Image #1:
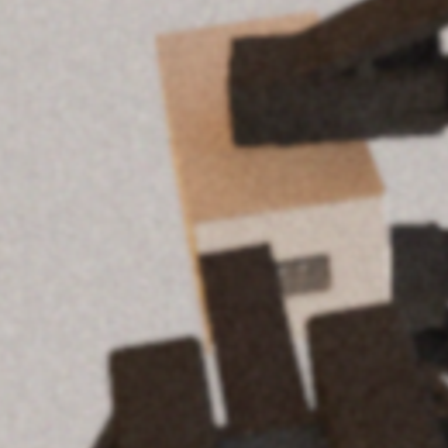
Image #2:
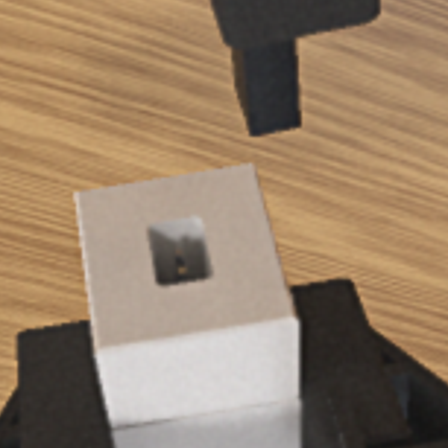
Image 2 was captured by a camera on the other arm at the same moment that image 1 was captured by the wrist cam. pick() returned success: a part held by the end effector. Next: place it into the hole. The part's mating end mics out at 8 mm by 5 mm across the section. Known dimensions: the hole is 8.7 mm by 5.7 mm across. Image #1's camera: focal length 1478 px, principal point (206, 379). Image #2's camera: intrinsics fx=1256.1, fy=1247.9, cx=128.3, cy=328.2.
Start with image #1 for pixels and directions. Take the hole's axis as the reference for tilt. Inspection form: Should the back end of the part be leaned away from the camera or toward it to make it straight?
The back end should be leaned 2° toward the camera.

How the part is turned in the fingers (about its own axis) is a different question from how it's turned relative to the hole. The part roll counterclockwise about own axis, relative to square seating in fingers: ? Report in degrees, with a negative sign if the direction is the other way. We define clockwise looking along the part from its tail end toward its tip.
0

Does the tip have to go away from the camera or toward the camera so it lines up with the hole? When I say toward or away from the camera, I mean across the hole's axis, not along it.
away

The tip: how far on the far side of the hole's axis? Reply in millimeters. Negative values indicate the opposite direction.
-11.3
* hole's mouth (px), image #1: (294, 277)
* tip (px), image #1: (235, 264)
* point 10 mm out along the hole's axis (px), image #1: (309, 330)
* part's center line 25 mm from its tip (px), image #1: (269, 426)
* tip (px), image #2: (267, 108)
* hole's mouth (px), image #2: (179, 251)
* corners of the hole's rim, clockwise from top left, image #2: (145, 224), (200, 215), (214, 278), (156, 287)
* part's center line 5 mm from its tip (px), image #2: (264, 67)
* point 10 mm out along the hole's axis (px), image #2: (170, 178)
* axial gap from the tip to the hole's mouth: 10.2 mm
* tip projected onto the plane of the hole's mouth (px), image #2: (270, 183)
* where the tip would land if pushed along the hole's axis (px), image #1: (223, 211)

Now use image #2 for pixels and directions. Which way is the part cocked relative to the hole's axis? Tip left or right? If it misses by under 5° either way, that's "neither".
neither
